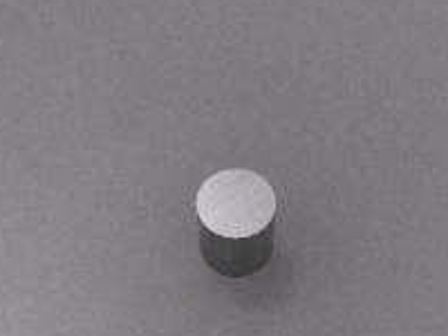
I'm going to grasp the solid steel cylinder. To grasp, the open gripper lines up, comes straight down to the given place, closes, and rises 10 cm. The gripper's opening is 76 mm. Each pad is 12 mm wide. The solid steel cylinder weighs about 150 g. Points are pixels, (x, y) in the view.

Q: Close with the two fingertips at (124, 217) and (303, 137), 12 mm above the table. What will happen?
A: The fingers miss it, and close on air.
